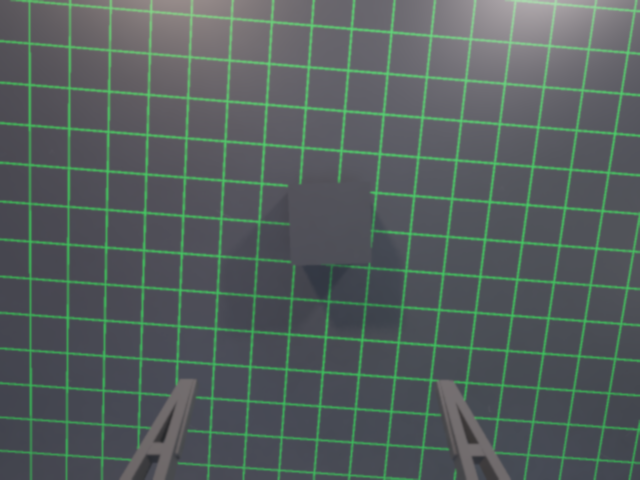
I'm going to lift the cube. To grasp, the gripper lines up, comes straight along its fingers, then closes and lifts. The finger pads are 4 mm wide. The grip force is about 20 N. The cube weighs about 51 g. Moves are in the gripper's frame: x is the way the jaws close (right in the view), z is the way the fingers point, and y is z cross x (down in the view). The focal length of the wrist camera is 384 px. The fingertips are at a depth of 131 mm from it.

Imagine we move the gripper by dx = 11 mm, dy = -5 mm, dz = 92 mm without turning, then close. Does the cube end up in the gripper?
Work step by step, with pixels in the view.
Open fingertips: (260, 208) and (418, 209)
Their height above the table: 20 mm
Way in: clear.
The fingers overlap it by 23 mm from their tips.
Width at the pads: 38 mm
Once gripped, the pads press on it head-on.
Weight: about 51 g
Center of mass: (329, 221)
The pads can hold that.
Answer: Yes.

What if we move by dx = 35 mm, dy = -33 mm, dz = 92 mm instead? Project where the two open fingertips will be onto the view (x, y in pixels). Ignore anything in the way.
(305, 160) and (479, 162)

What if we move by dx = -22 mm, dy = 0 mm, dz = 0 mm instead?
(134, 381) and (371, 382)

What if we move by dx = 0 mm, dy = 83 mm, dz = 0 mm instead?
(232, 468) and (399, 469)

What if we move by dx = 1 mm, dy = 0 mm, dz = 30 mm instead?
(218, 311) and (420, 312)

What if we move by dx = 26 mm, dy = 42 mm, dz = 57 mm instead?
(288, 321) and (442, 322)

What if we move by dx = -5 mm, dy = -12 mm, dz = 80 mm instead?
(222, 212) and (391, 213)
